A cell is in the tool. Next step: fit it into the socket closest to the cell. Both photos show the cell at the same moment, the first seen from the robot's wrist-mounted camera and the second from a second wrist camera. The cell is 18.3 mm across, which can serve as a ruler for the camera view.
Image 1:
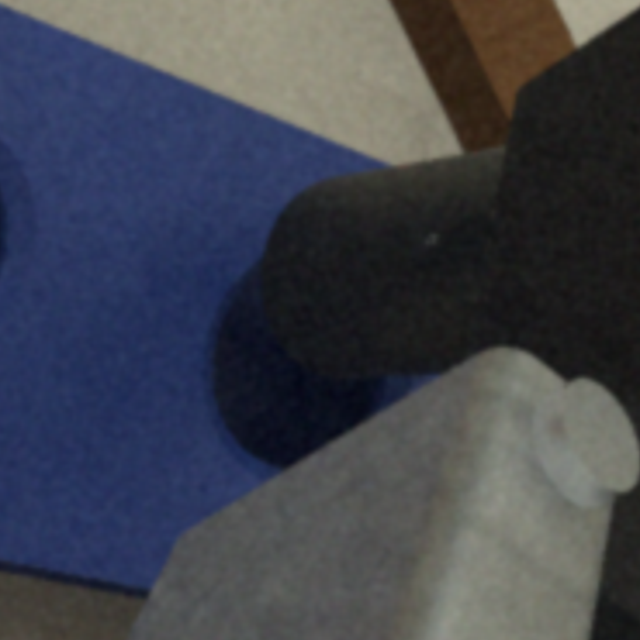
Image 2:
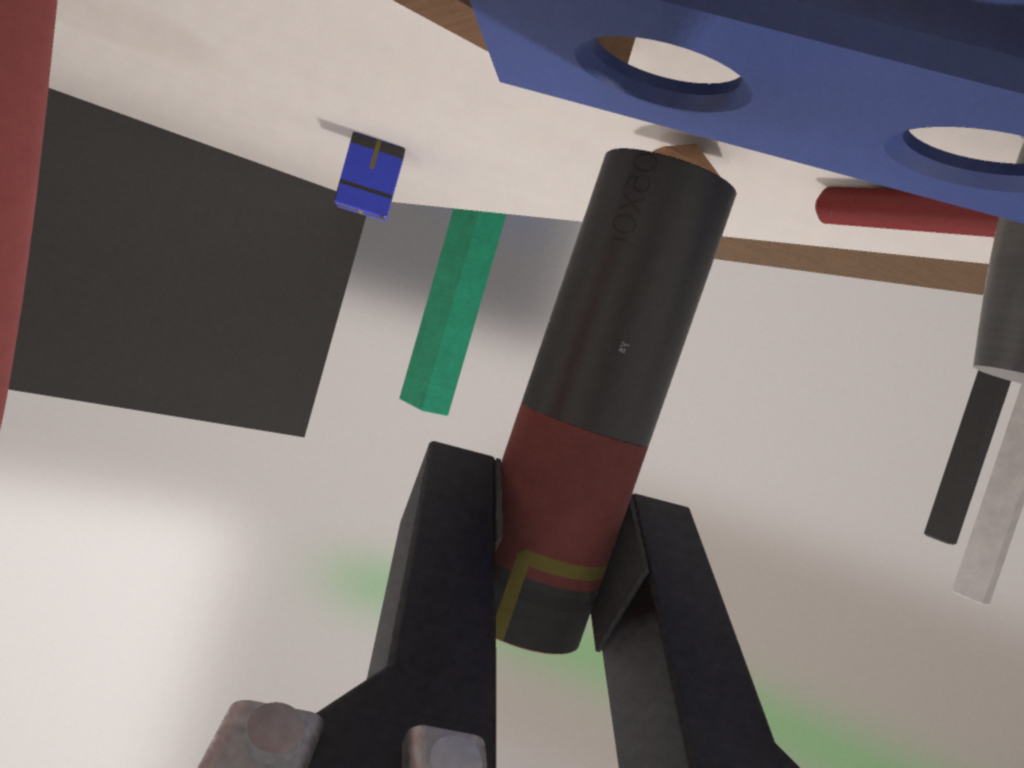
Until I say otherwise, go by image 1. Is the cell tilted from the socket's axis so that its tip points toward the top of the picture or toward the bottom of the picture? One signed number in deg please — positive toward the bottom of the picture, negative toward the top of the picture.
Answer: -1

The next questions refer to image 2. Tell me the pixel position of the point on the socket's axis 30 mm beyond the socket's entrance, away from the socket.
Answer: (593, 306)

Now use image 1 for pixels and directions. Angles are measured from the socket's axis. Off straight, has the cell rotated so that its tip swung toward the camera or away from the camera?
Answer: Toward the camera

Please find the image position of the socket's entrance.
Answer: (313, 364)

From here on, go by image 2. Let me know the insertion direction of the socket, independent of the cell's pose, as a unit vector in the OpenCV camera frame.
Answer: [0.28, -0.96, -0.07]

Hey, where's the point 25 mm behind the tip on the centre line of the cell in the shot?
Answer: (610, 349)

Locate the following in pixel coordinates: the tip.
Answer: (670, 172)

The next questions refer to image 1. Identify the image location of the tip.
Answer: (346, 276)

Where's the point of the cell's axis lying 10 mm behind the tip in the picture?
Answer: (412, 268)

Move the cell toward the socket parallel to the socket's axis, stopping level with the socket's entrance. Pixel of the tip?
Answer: (289, 284)

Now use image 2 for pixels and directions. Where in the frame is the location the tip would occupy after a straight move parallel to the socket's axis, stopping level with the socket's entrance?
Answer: (692, 101)

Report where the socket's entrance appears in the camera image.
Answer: (661, 77)

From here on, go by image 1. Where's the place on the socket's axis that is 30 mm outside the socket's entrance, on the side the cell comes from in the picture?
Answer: (510, 346)

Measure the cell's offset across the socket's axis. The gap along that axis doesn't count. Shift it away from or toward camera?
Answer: Away

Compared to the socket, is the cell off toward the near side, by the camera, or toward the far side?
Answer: Toward the near side, 2.0 mm.

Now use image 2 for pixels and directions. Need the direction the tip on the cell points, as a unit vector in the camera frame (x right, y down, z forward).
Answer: [0.32, -0.95, -0.06]

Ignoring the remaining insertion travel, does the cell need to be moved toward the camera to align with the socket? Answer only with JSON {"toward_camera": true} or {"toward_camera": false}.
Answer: {"toward_camera": true}

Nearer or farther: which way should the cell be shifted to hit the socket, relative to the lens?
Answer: Nearer

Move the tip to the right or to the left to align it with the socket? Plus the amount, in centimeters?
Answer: 0.47 cm left
